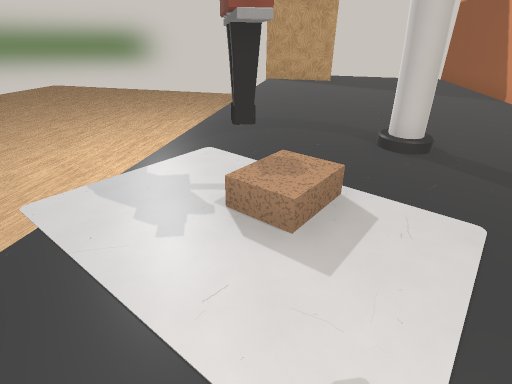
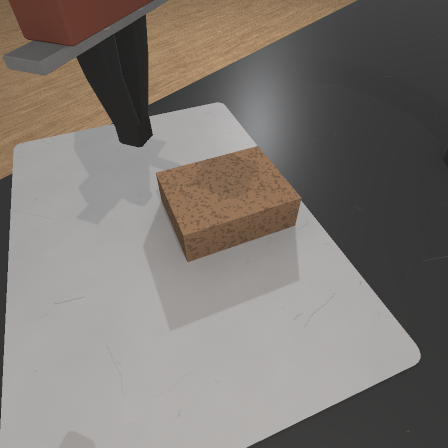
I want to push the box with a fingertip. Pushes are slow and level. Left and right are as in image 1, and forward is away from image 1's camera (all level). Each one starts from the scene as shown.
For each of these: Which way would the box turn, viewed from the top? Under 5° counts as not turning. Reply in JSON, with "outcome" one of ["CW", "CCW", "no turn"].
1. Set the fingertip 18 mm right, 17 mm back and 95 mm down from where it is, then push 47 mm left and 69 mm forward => {"outcome": "CW"}
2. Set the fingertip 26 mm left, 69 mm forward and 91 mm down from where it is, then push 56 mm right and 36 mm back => {"outcome": "CCW"}
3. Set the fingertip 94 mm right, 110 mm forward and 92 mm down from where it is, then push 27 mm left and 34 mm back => {"outcome": "no turn"}
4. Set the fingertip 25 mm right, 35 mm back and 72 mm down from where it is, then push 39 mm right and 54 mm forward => {"outcome": "CCW"}
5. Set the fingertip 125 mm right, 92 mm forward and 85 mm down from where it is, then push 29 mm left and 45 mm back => {"outcome": "CW"}
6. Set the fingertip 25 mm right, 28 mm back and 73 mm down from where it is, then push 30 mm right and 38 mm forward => {"outcome": "CCW"}
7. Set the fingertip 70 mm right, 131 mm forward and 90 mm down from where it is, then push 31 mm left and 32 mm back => {"outcome": "CCW"}
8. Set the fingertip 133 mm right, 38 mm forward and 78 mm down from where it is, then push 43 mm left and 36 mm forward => {"outcome": "CCW"}
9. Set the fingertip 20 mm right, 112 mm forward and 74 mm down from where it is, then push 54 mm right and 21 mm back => {"outcome": "CW"}
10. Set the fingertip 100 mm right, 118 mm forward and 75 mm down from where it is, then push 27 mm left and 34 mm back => {"outcome": "no turn"}
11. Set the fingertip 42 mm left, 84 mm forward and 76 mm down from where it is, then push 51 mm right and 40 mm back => {"outcome": "CCW"}
